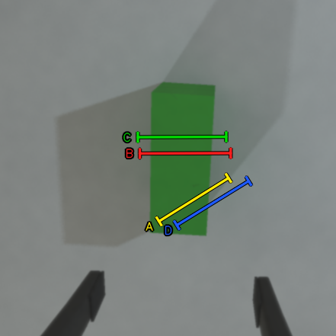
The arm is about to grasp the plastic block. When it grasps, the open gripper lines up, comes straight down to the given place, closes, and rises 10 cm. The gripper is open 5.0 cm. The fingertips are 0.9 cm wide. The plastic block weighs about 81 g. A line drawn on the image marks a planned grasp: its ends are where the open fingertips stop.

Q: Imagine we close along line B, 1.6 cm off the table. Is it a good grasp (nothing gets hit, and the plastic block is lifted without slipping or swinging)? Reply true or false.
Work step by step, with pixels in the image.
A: Open fingertips: [139, 153] and [230, 153]
Way in: clear.
The fingers overlap it by 2.6 cm from their tips.
Width at the pads: 2.9 cm
Once gripped, the pads press on it head-on.
Weight: about 81 g
Center of mass: [183, 156], 0.1 cm horizontally from the middle of where it's gripped
The pads can hold that.
Answer: true
